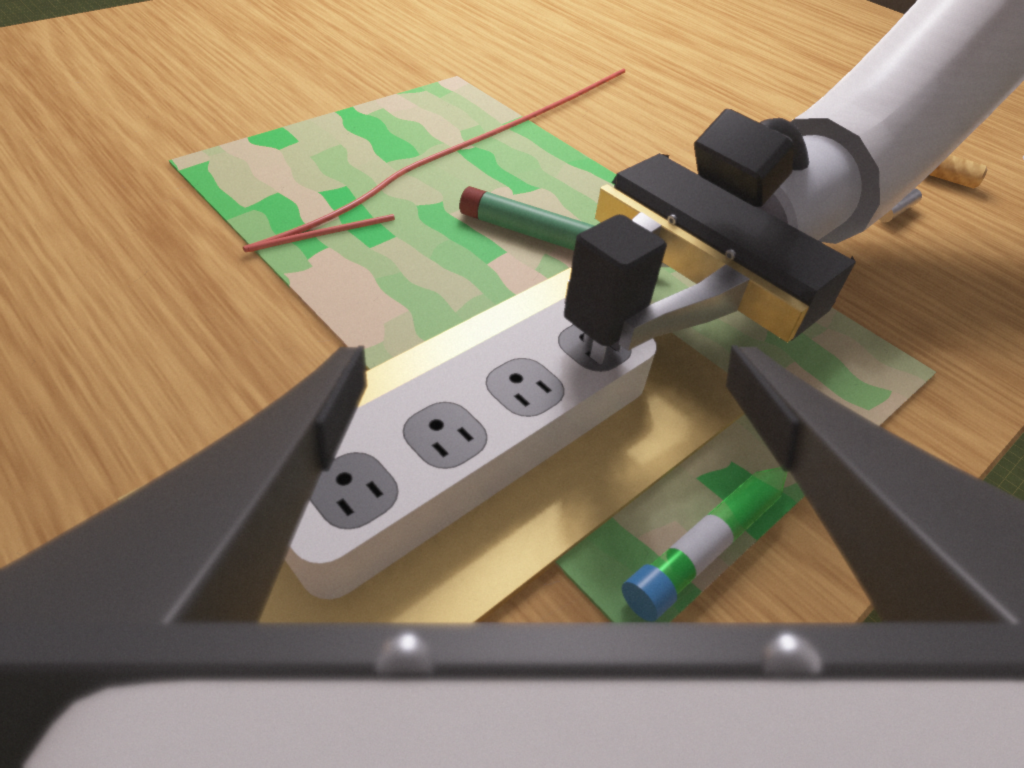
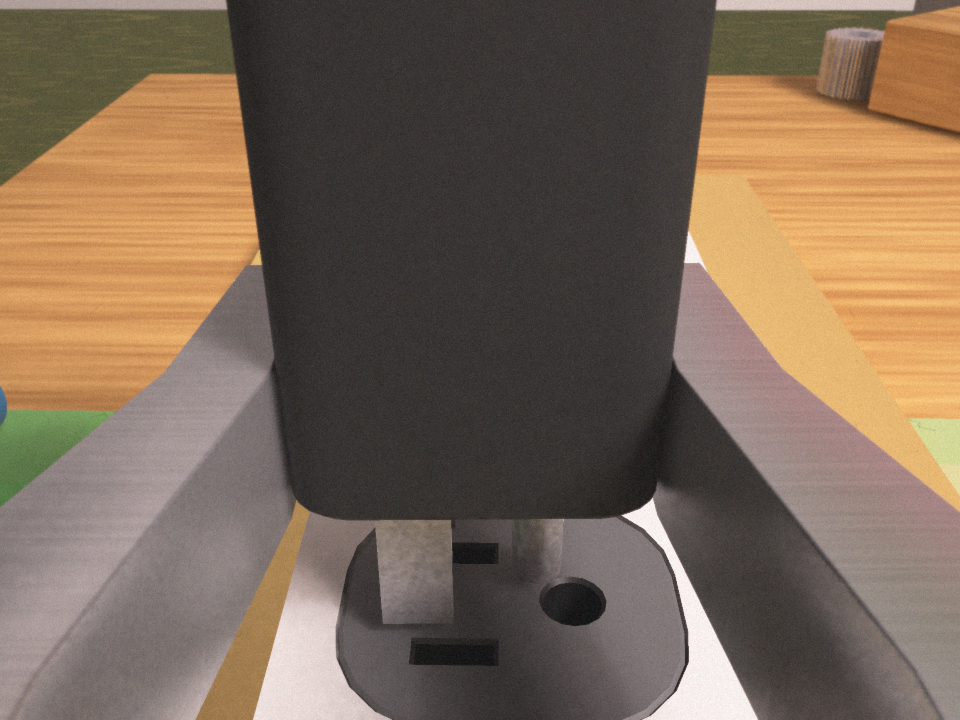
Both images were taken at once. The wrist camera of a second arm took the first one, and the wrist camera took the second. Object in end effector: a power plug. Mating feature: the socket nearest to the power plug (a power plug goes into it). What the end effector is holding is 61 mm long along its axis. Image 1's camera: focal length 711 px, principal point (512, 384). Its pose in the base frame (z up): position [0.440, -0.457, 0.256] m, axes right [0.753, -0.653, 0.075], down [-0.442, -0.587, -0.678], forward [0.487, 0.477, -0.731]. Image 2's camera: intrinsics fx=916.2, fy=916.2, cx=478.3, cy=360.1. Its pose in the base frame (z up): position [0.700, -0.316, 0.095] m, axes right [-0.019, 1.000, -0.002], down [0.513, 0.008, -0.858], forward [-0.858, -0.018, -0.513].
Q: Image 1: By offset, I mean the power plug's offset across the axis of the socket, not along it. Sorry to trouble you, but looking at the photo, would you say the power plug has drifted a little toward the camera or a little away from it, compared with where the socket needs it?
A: toward
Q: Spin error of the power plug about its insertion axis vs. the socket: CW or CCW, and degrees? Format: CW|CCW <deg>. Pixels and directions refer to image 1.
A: CCW 2
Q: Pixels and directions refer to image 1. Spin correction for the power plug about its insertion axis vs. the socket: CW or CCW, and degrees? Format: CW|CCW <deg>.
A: CW 2
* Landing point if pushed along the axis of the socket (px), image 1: (596, 350)
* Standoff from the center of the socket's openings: 1.7 mm
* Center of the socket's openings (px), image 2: (510, 599)
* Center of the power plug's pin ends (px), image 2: (475, 570)
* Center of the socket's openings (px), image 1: (594, 344)
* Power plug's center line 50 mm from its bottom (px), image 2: (472, 28)
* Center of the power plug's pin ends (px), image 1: (597, 348)
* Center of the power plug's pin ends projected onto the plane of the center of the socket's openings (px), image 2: (475, 582)
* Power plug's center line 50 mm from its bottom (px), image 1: (617, 260)
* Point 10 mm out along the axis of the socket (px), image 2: (512, 519)
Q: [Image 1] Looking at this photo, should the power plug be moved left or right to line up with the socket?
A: It should be moved left.
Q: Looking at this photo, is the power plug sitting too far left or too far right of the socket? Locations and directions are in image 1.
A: It's sitting too far right.
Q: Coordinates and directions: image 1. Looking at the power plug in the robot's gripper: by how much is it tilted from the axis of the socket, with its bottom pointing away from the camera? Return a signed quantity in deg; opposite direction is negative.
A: 0
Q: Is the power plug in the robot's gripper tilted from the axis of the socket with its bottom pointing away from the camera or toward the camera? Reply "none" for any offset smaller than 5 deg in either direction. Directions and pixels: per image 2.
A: none
